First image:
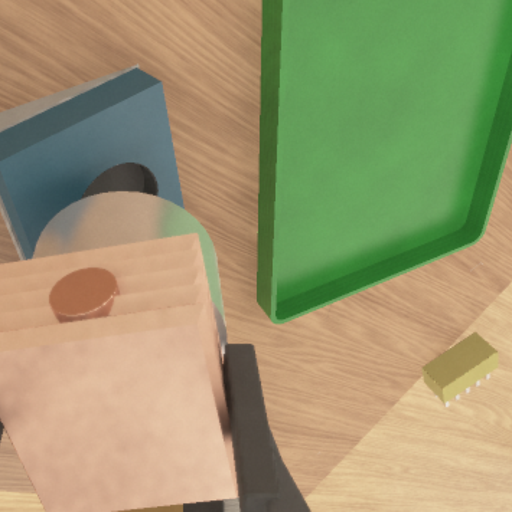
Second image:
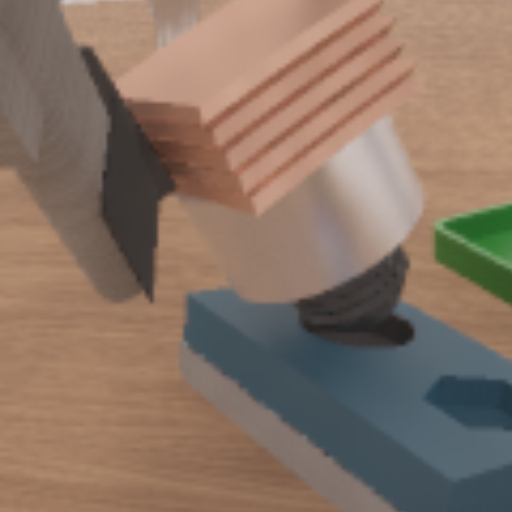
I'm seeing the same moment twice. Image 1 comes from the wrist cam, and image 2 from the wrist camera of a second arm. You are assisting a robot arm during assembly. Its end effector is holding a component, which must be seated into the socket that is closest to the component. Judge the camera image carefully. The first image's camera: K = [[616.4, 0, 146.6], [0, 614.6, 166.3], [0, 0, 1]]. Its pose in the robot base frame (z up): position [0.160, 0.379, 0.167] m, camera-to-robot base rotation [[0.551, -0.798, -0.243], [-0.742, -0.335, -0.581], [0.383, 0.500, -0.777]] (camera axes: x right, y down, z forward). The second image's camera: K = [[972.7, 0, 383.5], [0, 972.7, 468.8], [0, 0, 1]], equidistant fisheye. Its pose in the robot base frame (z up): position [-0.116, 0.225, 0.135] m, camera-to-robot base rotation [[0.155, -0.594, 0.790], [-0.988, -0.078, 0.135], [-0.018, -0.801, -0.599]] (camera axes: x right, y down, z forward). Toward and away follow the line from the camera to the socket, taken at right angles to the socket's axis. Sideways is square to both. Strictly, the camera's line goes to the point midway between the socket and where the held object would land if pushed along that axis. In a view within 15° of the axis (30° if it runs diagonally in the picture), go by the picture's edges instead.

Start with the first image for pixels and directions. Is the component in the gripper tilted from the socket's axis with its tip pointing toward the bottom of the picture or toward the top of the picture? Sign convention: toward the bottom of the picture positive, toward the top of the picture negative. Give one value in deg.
-27

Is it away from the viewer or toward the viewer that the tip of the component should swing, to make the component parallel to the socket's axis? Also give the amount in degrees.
Toward, 23°

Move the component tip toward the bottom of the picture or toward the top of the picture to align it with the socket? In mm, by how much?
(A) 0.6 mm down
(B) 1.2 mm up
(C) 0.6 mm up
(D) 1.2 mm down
B

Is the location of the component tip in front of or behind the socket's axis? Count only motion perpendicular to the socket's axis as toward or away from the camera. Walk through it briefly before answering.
The first image: tip at (128, 219), socket at (119, 205)
The second image: tip at (364, 306), socket at (358, 324)
Let g be the gap along the axis, d the offset away from the first image's camera, and s the offset downward in the first image
s ≈ 1.2 mm
In the first image it looks 5.2 mm out along the axis: 0.7 g + 0.71 d = 5.2
In the second image it looks 4.7 mm out along the axis: 0.93 g - 0.15 d - 0.33 s = 4.7
Solving: g = 5.7 mm, d = 1.7 mm
Answer: Behind
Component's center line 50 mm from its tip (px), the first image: (120, 338)
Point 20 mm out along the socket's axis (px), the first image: (154, 237)
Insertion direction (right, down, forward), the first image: [-0.55, -0.42, 0.72]
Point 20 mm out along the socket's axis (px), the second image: (368, 249)
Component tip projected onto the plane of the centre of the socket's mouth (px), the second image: (361, 327)
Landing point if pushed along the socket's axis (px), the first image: (119, 211)

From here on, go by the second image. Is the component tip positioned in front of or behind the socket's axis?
In front

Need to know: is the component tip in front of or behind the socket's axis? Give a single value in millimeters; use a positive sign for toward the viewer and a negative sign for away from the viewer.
1.8
